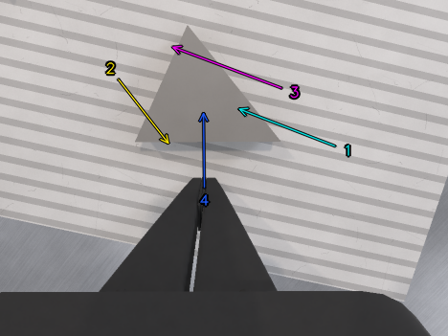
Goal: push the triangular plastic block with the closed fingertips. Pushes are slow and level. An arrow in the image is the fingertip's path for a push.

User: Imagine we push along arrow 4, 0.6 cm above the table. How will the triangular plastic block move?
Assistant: It slides along with almost no turn.
